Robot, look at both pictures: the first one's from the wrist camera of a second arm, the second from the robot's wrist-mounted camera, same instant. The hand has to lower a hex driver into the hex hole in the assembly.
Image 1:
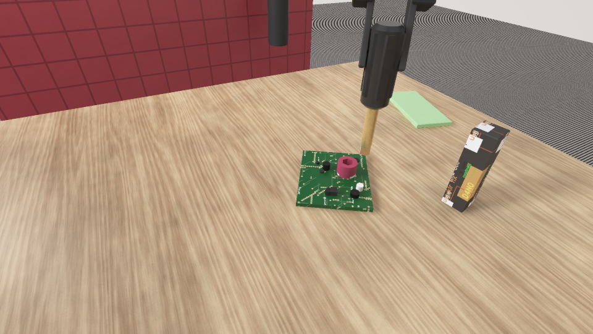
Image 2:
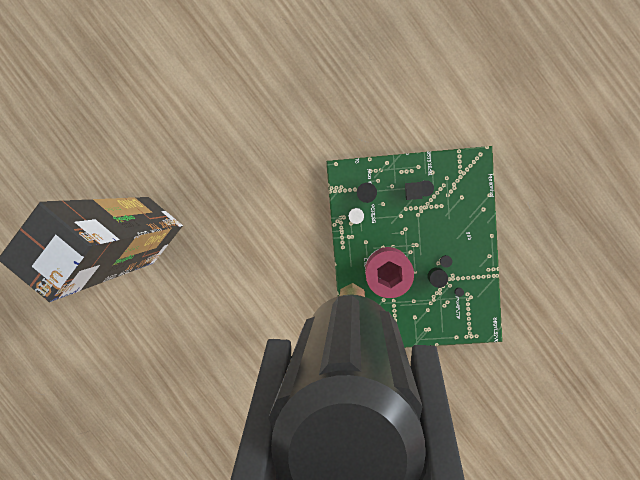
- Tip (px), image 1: (364, 153)
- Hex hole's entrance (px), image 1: (347, 161)
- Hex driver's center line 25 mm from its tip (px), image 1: (368, 129)
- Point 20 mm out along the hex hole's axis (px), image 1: (350, 143)
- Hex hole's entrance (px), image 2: (389, 274)
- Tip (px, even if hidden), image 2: (352, 295)
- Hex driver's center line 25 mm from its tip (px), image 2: (351, 312)
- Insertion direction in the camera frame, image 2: [0.07, -0.10, 0.99]
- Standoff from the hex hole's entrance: 7 mm
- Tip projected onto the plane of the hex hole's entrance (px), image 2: (352, 291)
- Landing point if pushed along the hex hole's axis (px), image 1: (363, 159)
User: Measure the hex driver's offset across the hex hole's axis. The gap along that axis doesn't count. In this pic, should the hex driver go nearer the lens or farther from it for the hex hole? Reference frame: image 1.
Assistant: Nearer
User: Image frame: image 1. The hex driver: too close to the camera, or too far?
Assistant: Too far
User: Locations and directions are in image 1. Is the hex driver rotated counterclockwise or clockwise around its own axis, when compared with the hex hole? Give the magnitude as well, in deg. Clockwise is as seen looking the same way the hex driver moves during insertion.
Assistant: 6° clockwise
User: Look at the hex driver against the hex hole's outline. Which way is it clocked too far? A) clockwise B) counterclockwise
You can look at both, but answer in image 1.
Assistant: A
